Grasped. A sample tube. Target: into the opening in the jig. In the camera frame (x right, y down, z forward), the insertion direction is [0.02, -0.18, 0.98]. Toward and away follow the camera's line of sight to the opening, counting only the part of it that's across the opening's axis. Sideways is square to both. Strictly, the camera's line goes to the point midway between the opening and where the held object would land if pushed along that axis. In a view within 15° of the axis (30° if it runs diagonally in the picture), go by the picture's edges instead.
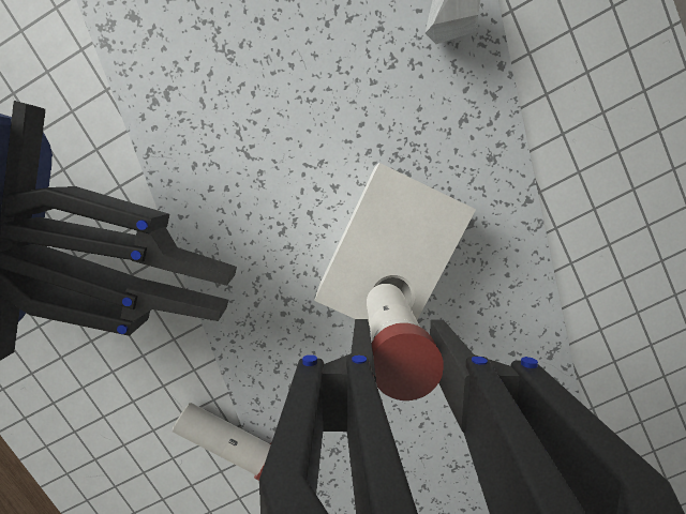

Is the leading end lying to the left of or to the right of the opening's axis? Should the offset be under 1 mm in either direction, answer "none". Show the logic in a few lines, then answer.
Leading end at x=385, y=301, opening at x=393, y=296
Gap along the axis ≈ 11.6 mm
Pushed straight in, it lands at x=383, y=295
Its miss has a component of 8.8 px to the left
Scale that way ≈ 1.63 px/mm
Offset = 8.8 / 1.63 = 5.4 mm
So: left
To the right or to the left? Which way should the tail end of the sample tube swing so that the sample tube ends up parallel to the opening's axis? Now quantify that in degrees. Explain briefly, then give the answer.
Leading end at x=385, y=301
50 mm back along its center line: x=396, y=335
If it were straight, that would be at x=396, y=335
The difference has a component of 0.0 px to the right
At about 2.24 px/mm, that's 0.0 / 2.24 = 0.0 mm
Its tail end leans asin(0.0 / 50) = 0° that way
So: 0°
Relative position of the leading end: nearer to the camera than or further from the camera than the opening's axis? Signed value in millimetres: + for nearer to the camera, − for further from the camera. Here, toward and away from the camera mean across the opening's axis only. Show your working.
Leading end at x=385, y=301, opening at x=393, y=296
Gap along the axis ≈ 11.6 mm
Pushed straight in, it lands at x=383, y=295
Its miss has a component of 3.8 px nearer to the camera
Scale that way ≈ 1.57 px/mm
Offset = 3.8 / 1.57 = 2.4 mm
So: +2.4
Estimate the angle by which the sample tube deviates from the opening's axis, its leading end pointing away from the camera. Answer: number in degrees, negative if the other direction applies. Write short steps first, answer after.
If it were straight, the sample tube would be seen about 18° from end-on
It's seen about 18° from end-on
Its tail end leans 18 - 18 = 0°
So: 0
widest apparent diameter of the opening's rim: 38 px
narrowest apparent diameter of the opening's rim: 36 px
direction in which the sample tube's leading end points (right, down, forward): [0.02, -0.18, 0.98]
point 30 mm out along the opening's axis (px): x=399, y=312
